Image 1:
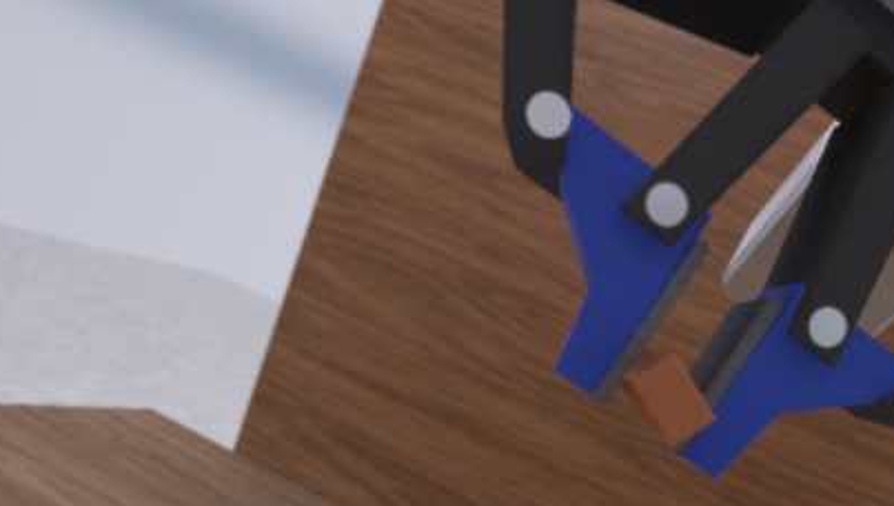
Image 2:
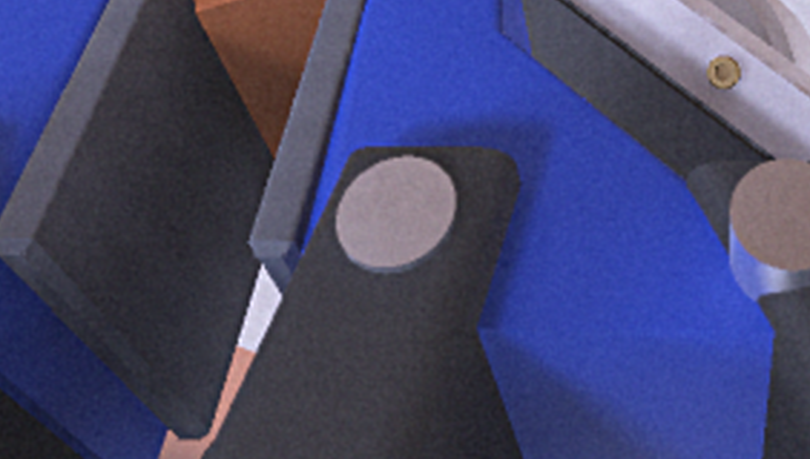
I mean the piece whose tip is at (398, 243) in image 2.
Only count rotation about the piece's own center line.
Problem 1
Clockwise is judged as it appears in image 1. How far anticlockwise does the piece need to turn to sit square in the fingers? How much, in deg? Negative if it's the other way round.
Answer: 23

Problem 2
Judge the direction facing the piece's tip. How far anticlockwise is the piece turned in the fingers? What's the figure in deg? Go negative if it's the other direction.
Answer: -23

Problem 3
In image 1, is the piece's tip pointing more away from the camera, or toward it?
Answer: Toward

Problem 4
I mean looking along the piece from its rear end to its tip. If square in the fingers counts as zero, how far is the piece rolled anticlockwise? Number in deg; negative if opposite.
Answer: 23
